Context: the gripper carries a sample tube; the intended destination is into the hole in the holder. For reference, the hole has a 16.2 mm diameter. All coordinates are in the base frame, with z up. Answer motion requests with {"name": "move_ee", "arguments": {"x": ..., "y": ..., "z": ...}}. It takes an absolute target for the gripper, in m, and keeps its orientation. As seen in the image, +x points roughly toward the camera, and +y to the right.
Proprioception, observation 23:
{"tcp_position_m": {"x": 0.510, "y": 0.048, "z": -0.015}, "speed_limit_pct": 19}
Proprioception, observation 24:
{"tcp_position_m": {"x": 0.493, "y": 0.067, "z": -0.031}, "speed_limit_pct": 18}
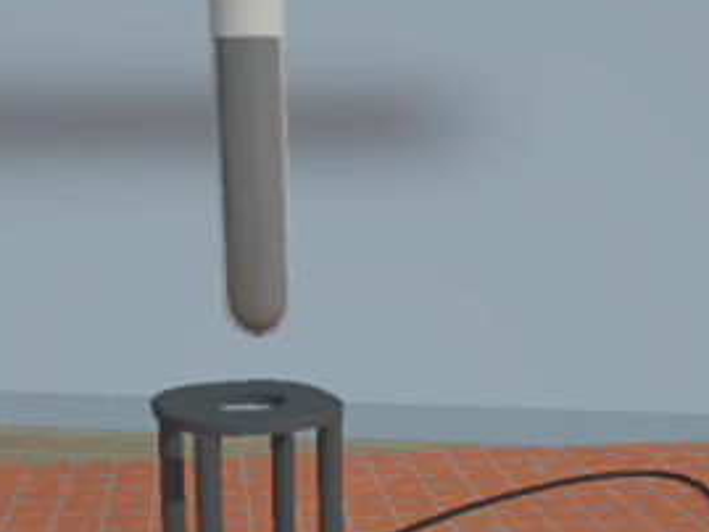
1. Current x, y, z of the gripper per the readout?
{"x": 0.493, "y": 0.067, "z": -0.031}

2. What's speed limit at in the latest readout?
18%
